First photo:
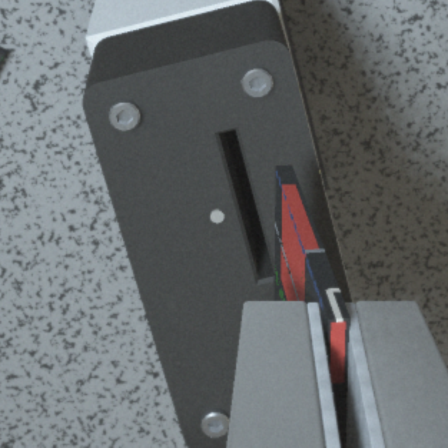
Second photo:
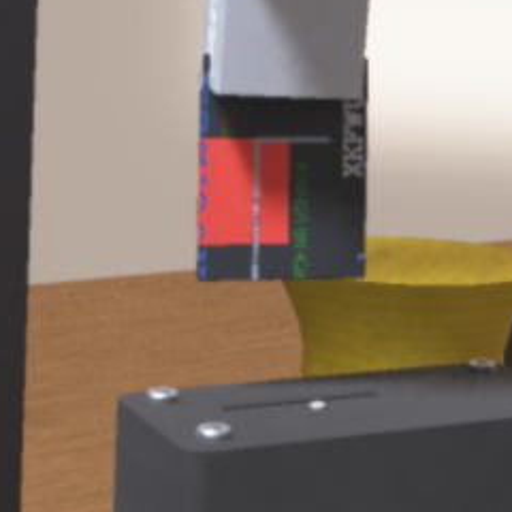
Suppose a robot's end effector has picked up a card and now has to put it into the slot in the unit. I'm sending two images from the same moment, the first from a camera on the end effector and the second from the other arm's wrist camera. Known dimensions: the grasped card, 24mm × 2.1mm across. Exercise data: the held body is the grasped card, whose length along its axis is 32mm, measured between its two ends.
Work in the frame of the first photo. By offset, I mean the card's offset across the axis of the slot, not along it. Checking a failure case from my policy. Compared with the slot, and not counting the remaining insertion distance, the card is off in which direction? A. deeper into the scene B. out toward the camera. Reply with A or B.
B

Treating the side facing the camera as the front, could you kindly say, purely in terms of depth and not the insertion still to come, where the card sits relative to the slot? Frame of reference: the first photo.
In front of it

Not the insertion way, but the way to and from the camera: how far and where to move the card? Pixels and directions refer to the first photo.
2.8 mm farther from the camera

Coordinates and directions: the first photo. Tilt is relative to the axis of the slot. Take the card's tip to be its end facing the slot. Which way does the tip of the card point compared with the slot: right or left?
Left

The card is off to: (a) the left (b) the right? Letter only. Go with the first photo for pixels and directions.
b

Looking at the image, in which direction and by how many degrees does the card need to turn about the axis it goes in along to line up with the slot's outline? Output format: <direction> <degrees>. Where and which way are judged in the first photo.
counterclockwise 14

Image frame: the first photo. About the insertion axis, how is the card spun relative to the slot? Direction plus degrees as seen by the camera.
CW 14°
